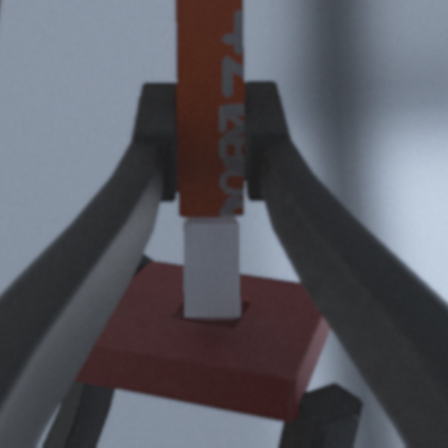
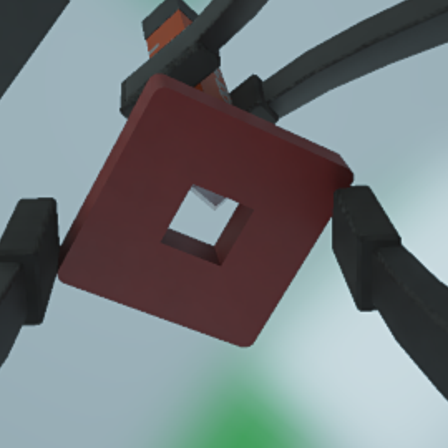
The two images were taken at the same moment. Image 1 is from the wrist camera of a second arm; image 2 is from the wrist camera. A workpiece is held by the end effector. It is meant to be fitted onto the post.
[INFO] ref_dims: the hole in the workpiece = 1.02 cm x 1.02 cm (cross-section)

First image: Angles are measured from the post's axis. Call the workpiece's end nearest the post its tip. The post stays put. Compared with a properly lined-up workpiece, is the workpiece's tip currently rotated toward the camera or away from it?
The tip is rotated 5° away from the camera.
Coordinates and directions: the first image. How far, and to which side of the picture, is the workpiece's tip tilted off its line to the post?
2° to the right
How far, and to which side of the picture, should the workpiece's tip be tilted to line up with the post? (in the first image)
2° to the left
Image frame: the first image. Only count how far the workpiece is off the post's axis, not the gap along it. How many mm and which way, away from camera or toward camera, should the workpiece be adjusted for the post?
4 mm toward the camera.
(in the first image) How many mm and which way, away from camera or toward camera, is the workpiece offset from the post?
4 mm away from the camera.
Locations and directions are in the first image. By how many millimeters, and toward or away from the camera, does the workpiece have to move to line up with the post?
4 mm toward the camera.
